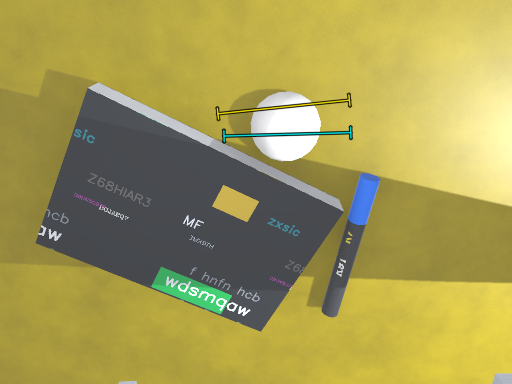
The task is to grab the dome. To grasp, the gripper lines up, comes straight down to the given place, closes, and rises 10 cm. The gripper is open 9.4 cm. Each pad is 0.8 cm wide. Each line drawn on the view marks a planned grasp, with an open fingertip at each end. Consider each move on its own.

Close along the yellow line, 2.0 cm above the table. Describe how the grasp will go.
A finger catches its edge, and pushes it aside.

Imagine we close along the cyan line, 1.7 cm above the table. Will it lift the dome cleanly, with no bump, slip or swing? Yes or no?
No
